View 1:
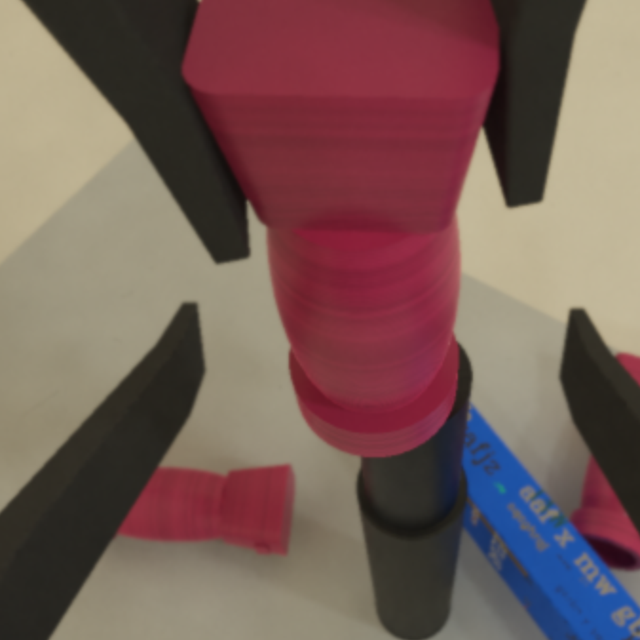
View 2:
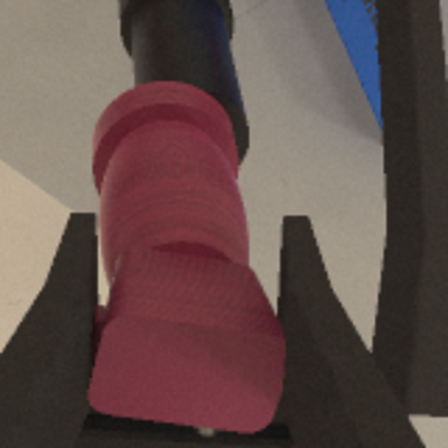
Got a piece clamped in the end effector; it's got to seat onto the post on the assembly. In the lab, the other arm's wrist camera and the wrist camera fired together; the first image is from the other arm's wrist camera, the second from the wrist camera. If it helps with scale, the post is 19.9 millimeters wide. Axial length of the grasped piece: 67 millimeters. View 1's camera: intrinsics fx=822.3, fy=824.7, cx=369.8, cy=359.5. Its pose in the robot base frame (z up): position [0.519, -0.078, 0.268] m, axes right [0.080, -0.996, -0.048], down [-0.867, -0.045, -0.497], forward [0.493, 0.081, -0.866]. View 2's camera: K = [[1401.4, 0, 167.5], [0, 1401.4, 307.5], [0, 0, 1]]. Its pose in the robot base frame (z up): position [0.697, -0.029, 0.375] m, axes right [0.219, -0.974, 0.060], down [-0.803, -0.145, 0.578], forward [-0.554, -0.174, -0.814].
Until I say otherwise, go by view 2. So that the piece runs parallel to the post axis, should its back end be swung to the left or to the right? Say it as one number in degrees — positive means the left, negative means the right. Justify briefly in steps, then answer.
Leading end at (163, 145)
50 mm back along its center line: (181, 304)
If it were straight, that would be at (181, 304)
The difference has a component of 0.0 px to the right
At about 6.61 px/mm, that's 0.0 / 6.61 = 0.0 mm
Its back end leans asin(0.0 / 50) = 0° that way
=> 0

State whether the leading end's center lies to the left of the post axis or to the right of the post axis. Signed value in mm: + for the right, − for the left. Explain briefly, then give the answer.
Leading end at (163, 145), post at (195, 140)
Gap along the axis ≈ 0.2 mm
Pushed straight on, it lands at (163, 144)
Its miss has a component of 32.2 px to the left
Scale that way ≈ 5.54 px/mm
Offset = 32.2 / 5.54 = 5.8 mm
=> -5.8
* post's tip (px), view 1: (410, 374)
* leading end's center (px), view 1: (375, 383)
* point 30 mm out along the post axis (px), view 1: (409, 262)
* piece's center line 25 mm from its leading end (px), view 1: (367, 294)
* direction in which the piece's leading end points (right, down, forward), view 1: [0.05, 0.50, 0.87]
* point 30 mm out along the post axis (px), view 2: (208, 228)
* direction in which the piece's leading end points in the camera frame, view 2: [-0.06, -0.58, 0.81]
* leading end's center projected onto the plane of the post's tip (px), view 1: (375, 384)

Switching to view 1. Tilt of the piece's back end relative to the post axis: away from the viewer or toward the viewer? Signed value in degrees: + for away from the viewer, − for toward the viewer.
0
